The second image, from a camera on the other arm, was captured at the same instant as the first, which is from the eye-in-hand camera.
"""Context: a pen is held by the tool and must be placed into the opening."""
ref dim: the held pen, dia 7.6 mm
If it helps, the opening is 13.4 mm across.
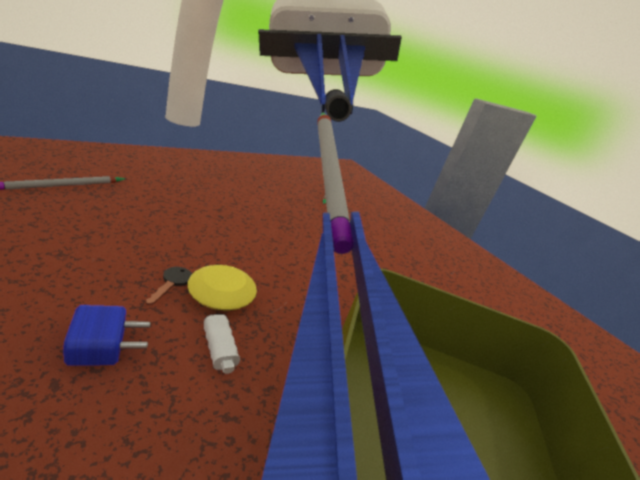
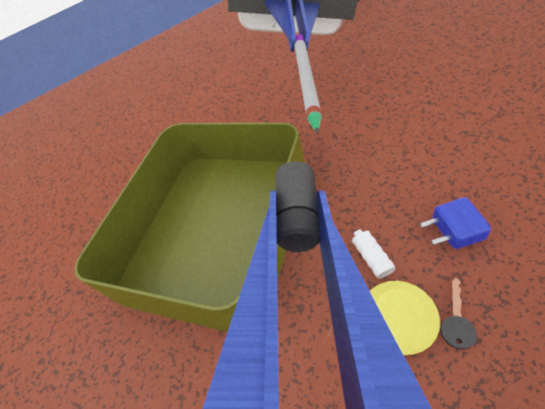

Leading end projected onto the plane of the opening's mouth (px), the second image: (322, 172)
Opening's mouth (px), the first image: (338, 108)
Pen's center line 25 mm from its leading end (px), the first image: (325, 128)

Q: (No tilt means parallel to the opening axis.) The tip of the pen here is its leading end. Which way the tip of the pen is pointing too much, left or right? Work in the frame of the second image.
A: It points too much to the right.
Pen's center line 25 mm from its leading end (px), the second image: (312, 107)
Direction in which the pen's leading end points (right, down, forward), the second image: [0.01, 0.70, -0.71]
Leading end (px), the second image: (317, 133)
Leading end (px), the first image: (322, 112)
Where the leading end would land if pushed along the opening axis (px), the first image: (321, 106)

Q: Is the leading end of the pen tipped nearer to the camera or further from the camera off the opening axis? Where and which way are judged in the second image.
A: Nearer

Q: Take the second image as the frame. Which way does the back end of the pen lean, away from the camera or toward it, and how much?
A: Away from the camera, 9 degrees.
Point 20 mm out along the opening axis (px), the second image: (293, 142)
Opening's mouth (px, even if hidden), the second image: (294, 174)
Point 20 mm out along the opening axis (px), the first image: (341, 114)

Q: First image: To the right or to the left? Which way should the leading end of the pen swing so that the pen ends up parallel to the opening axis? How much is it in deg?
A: 0 deg
